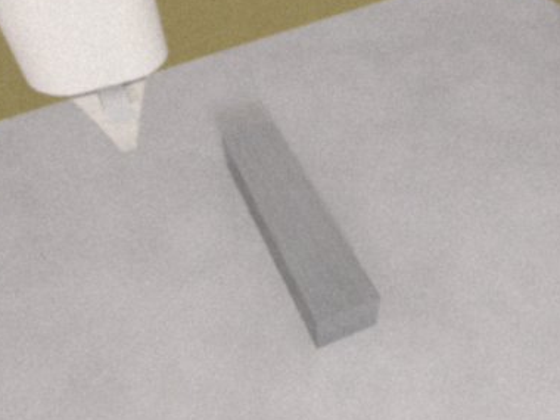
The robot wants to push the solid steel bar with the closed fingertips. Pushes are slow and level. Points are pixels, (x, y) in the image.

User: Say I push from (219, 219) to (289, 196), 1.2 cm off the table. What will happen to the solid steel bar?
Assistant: It slides, and turns clockwise by about 20° (seen from above).
